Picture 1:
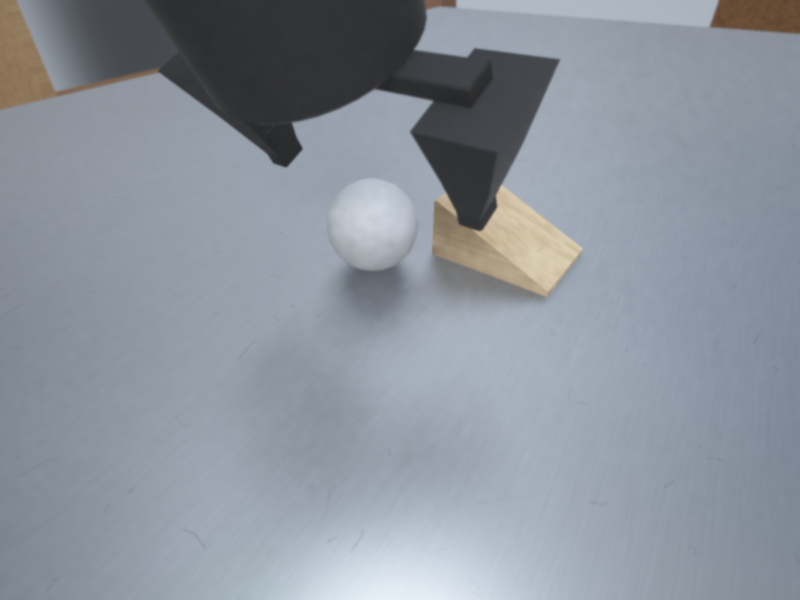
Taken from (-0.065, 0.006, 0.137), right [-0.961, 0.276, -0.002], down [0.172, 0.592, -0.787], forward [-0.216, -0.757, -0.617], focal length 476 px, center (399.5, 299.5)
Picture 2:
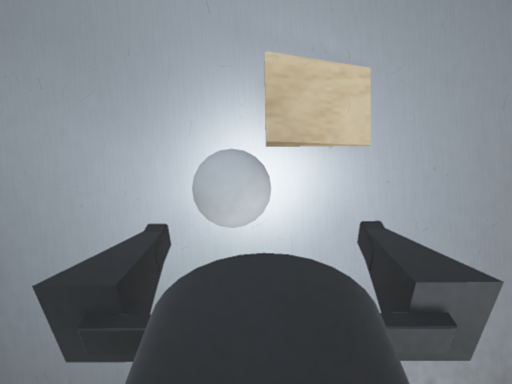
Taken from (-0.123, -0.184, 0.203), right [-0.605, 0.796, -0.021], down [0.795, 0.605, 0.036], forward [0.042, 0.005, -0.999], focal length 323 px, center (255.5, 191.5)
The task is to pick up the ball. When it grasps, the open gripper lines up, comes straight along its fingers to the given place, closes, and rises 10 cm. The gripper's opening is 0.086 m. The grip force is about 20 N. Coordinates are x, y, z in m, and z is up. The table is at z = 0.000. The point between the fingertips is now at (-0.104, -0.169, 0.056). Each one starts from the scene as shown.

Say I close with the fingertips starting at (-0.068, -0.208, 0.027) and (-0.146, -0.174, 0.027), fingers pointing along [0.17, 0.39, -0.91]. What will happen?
It's held firmly, and lifts cleanly.

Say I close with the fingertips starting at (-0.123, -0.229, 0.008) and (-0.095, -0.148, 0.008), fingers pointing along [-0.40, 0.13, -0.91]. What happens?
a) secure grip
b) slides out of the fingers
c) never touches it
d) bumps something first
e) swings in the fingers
a

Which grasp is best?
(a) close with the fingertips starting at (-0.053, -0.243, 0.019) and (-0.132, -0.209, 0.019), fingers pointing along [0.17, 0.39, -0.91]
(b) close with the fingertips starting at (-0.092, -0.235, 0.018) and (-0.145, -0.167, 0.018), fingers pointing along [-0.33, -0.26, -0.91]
(b)
